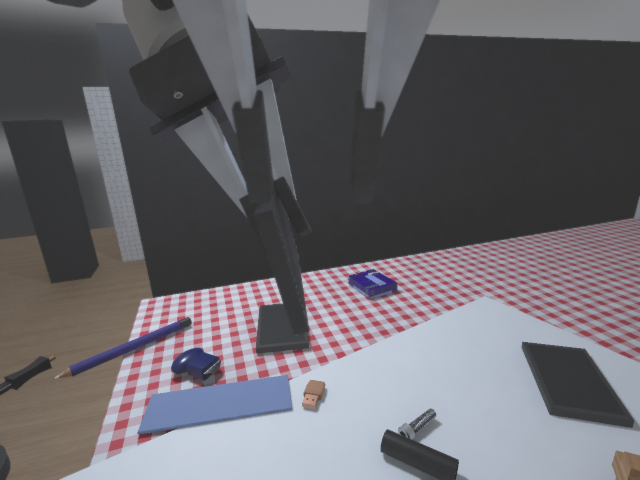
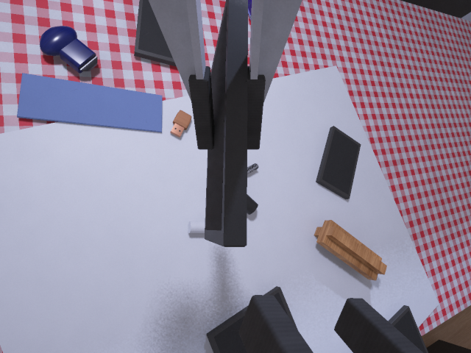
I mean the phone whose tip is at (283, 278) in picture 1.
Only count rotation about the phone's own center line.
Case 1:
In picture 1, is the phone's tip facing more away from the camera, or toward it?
toward

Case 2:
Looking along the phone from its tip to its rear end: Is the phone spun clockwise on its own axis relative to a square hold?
yes
